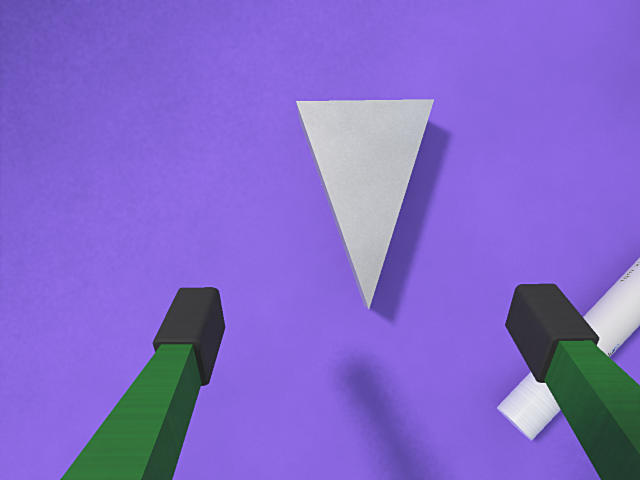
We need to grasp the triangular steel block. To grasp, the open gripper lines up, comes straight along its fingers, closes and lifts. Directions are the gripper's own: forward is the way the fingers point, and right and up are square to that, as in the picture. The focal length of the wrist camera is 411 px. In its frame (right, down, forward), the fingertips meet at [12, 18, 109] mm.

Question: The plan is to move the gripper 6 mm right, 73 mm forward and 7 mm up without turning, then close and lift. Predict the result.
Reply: It's held firmly, and lifts cleanly.

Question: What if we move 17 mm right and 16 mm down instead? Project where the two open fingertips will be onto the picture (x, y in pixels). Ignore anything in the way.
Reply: [290, 351] and [558, 348]

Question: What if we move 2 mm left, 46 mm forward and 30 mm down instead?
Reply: [252, 292] and [442, 290]
